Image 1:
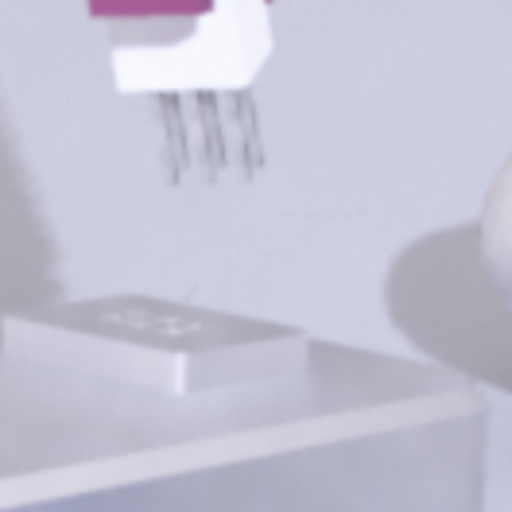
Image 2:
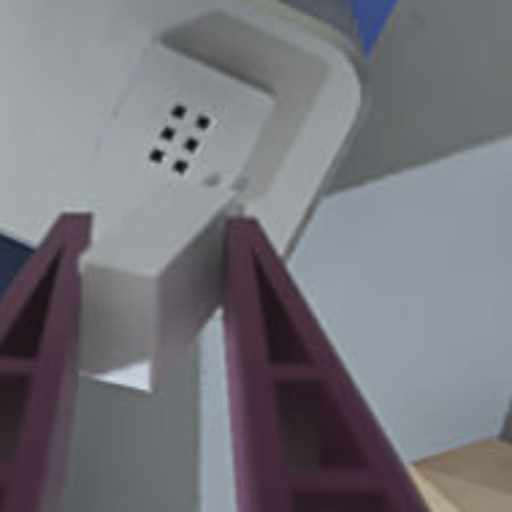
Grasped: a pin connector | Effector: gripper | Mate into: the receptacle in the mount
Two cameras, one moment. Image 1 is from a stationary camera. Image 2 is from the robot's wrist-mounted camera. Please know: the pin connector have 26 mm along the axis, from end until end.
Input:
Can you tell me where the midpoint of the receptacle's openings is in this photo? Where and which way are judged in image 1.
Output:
(155, 322)
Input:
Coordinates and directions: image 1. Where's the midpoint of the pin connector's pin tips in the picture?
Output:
(214, 175)
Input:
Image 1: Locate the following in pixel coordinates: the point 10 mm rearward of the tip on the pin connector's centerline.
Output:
(190, 34)
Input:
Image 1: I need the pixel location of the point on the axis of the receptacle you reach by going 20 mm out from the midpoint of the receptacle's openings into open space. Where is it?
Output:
(172, 16)
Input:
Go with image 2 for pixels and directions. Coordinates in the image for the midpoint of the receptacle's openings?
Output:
(180, 140)
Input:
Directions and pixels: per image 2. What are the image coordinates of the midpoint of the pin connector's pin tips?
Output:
(228, 206)
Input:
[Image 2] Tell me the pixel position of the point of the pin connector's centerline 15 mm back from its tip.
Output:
(170, 267)
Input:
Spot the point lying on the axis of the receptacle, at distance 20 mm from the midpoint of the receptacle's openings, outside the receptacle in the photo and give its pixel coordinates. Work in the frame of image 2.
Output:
(168, 244)
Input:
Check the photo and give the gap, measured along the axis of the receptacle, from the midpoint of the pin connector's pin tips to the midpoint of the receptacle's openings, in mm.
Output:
9
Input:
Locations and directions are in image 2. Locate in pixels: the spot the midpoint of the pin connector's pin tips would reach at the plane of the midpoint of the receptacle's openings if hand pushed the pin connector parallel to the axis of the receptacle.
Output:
(229, 161)
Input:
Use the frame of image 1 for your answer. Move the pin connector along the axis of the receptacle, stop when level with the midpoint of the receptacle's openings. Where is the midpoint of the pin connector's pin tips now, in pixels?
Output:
(206, 313)
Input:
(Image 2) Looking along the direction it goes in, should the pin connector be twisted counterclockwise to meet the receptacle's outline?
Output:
No.
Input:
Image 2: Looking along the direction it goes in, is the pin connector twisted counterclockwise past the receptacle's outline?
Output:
Yes.
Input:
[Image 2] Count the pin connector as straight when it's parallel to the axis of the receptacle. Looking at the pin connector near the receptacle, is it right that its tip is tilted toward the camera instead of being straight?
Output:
No
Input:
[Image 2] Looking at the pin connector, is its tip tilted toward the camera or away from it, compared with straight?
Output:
away
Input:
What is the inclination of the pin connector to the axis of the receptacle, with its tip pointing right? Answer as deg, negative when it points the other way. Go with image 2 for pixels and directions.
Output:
+17.7
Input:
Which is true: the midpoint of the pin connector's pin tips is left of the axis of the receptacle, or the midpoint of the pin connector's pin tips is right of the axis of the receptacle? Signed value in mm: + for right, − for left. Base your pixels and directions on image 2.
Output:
+5
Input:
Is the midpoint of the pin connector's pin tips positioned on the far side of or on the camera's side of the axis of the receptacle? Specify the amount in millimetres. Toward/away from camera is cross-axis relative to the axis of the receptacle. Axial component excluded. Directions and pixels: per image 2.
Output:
2 mm to the far side
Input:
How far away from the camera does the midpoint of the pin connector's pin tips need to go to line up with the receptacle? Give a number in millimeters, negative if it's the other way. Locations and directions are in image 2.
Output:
-2
